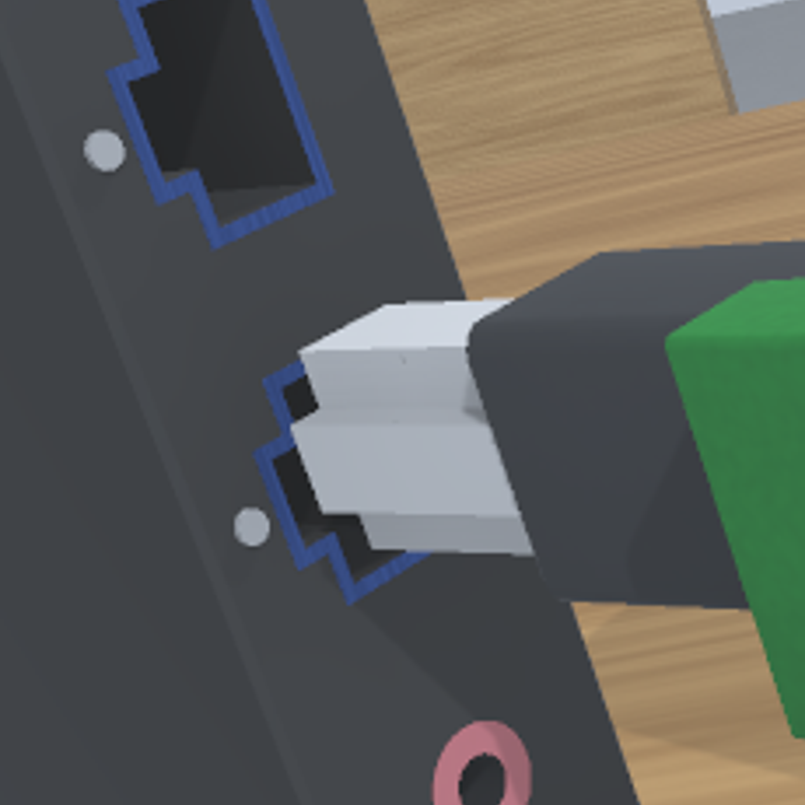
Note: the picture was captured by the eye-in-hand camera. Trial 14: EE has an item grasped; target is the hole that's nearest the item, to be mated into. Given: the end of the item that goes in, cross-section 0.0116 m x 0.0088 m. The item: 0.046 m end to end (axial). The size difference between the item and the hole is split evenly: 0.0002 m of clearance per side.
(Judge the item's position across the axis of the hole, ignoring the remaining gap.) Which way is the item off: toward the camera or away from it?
Toward the camera, 3.3 mm.
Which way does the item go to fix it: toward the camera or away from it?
Away from the camera, 3.3 mm.
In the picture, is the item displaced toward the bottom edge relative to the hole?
No
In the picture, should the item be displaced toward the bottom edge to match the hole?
Yes
